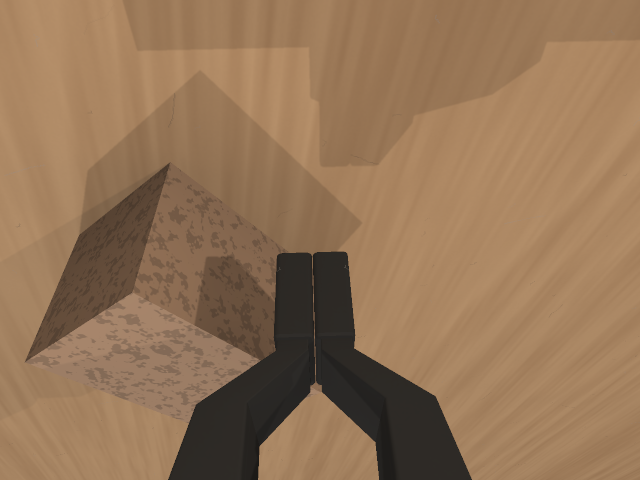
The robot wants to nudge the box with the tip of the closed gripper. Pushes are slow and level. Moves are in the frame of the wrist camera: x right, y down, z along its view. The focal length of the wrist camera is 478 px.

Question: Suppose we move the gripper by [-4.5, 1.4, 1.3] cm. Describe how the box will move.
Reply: It slides, and turns counterclockwise by about 25° (seen from above).
